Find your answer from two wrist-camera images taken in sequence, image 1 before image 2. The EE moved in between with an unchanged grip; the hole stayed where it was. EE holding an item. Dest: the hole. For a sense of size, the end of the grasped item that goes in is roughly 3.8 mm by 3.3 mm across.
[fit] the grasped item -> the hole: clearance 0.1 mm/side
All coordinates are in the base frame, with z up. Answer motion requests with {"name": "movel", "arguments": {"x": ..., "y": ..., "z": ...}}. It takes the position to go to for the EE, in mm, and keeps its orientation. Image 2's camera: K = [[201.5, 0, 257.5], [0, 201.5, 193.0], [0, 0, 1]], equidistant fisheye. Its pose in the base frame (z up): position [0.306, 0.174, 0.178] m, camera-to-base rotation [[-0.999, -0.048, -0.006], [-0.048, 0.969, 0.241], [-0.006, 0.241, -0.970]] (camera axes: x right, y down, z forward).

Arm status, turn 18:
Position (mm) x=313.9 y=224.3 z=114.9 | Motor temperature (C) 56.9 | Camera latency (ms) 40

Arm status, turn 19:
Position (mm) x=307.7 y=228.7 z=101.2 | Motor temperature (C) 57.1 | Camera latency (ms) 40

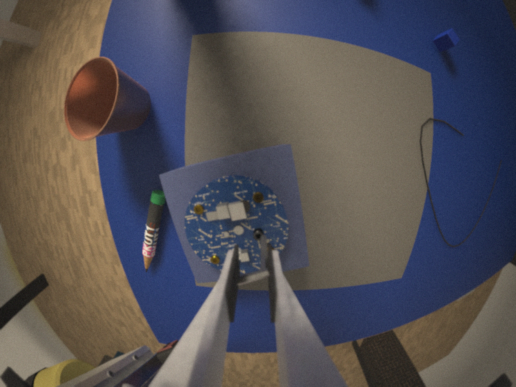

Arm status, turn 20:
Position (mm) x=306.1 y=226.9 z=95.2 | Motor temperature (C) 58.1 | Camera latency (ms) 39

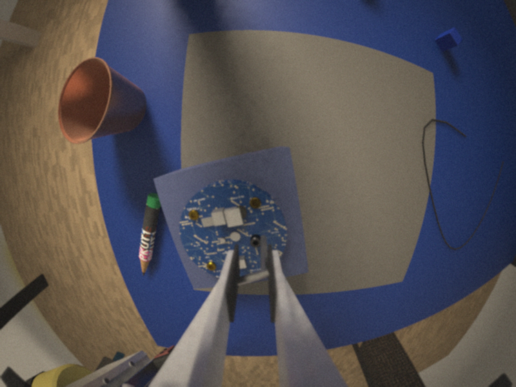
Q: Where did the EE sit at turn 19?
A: x=307.7 y=228.7 z=101.2
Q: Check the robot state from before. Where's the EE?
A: x=306.1 y=226.9 z=95.2
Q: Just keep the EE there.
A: {"name": "movel", "arguments": {"x": 306.1, "y": 226.9, "z": 95.2}}
